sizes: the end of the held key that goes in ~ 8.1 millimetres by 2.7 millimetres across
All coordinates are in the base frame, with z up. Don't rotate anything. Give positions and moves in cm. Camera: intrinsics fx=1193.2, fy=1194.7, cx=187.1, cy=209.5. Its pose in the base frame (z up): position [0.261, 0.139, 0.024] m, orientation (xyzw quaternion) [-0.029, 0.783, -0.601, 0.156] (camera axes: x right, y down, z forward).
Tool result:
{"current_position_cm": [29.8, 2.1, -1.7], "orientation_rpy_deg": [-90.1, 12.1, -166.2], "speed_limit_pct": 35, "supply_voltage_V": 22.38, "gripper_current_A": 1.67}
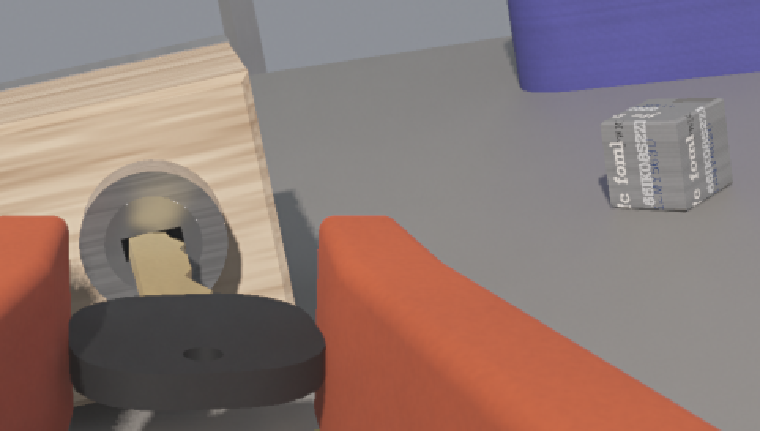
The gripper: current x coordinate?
29.8

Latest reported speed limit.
35%

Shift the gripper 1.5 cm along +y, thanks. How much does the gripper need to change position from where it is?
[0.0, 1.5, 0.0]
